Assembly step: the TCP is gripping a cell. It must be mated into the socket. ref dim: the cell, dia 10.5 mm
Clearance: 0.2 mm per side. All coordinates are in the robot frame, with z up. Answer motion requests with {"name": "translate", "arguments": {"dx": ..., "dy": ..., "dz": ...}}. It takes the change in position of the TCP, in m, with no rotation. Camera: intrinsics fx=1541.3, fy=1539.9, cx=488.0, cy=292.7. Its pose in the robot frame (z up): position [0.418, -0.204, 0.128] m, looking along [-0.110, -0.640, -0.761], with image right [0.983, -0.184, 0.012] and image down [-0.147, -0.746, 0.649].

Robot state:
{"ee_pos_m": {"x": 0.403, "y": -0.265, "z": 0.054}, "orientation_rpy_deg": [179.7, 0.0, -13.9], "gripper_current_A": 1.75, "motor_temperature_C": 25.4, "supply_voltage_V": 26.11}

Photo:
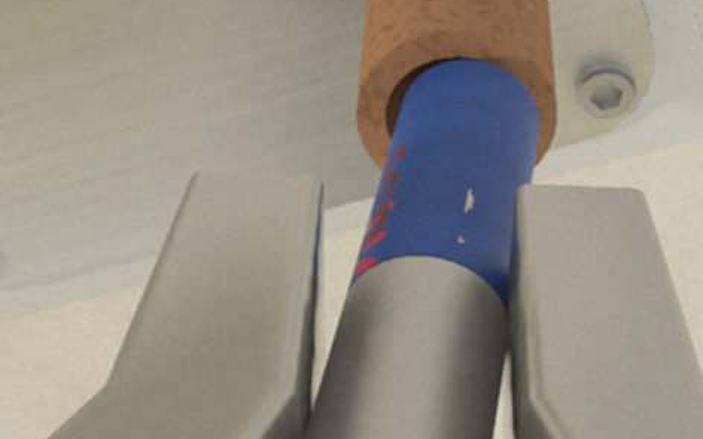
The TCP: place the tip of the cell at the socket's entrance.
{"name": "translate", "arguments": {"dx": -0.001, "dy": -0.001, "dz": -0.002}}
